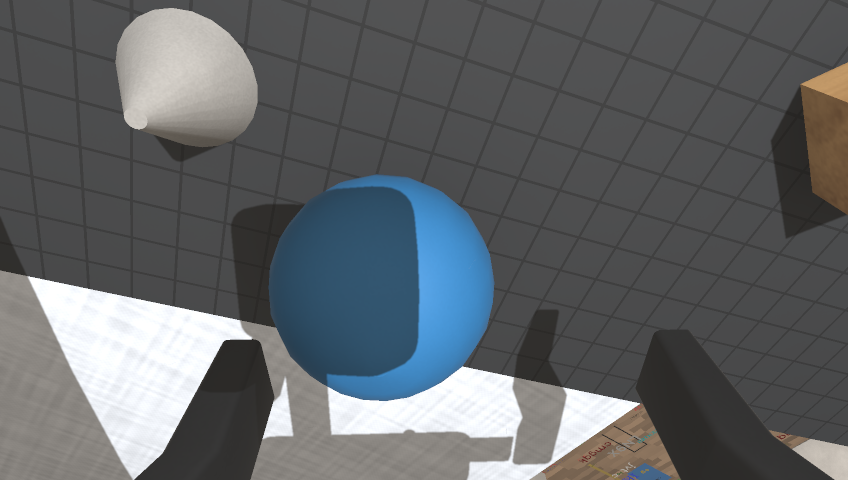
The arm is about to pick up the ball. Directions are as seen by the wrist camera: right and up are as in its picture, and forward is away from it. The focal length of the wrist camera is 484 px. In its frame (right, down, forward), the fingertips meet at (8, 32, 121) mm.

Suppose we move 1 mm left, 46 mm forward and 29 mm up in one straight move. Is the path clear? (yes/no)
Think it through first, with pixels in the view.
Path of the gripper's tip: (457, 366) to (444, 247)
Height above the table: 62 mm to 8 mm
After 13 mm, a finger hits the ball at (277, 328).
Answer: no
